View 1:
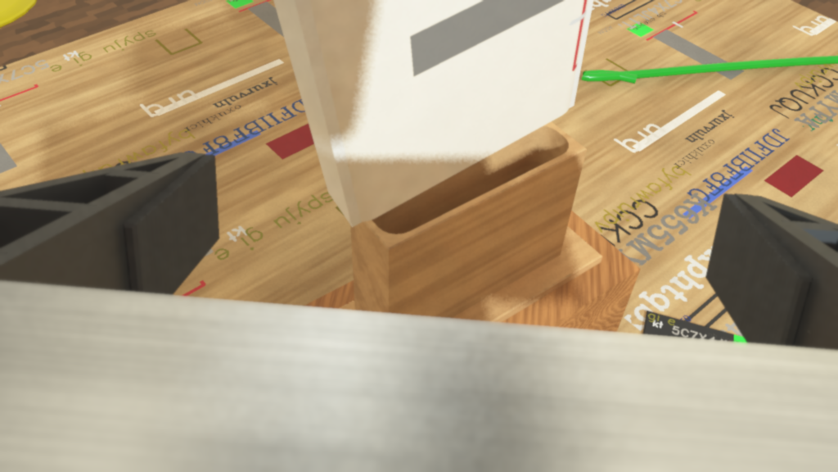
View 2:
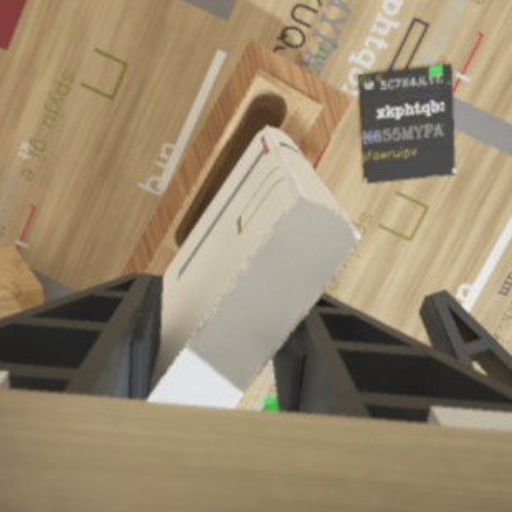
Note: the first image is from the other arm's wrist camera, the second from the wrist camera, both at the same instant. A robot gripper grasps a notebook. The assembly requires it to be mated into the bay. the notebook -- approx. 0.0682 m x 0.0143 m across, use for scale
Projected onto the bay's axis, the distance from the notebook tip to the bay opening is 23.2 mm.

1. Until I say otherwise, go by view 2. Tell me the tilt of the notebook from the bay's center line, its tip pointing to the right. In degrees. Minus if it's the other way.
-1
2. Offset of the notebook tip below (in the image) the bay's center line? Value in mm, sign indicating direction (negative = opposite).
+16
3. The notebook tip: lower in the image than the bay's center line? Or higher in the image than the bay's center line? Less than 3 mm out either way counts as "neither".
lower
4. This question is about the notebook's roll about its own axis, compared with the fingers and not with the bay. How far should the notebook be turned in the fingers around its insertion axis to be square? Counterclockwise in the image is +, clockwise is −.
30°
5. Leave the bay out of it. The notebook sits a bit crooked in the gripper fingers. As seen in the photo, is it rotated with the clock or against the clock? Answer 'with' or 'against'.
with
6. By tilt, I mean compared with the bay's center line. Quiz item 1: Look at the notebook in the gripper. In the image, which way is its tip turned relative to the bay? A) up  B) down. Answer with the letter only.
A
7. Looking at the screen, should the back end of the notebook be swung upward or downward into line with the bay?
upward
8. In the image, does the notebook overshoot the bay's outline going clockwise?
Yes.
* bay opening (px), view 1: (473, 175)
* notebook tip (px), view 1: (456, 146)
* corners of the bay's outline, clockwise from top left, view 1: (360, 207), (543, 120), (577, 147), (390, 240)
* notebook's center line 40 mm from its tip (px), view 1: (453, 31)
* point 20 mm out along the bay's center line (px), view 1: (479, 121)
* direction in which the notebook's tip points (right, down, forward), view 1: [0.05, 0.51, 0.86]
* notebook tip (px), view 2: (226, 216)
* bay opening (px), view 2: (229, 174)
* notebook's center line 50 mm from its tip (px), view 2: (224, 254)
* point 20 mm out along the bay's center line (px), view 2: (228, 170)
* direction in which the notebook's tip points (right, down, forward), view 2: [0.07, -0.38, 0.92]
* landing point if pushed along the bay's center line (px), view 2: (227, 217)
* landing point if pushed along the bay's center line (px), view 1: (450, 210)
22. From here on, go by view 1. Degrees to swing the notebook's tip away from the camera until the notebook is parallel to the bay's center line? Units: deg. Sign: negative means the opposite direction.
-13
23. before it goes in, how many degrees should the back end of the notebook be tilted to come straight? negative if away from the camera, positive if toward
-13°
